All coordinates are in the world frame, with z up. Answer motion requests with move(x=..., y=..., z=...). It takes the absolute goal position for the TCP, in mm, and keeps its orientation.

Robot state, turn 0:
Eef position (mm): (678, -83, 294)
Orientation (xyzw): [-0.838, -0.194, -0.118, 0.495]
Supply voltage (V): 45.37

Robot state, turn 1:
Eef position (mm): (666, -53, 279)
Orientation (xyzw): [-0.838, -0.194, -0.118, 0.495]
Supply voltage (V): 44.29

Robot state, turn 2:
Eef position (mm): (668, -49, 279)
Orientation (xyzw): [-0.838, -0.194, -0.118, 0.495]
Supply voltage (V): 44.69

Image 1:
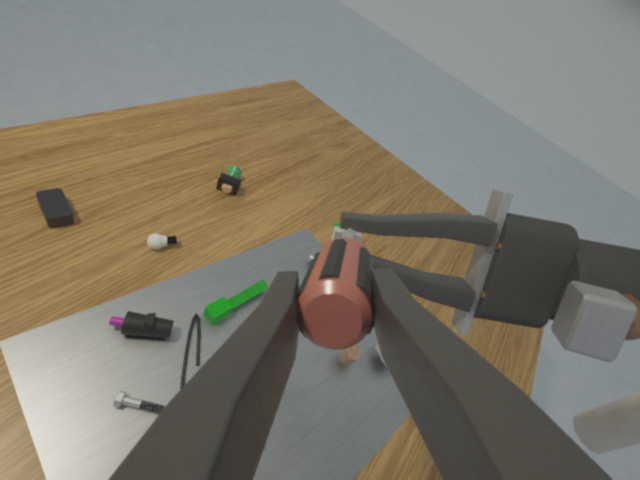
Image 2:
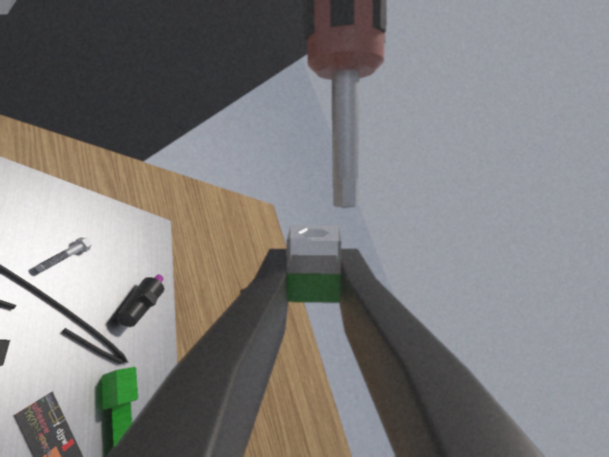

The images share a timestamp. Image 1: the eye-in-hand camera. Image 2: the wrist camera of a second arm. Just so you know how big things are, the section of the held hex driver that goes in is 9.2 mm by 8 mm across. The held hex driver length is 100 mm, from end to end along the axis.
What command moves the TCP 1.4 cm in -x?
move(x=654, y=-49, z=279)
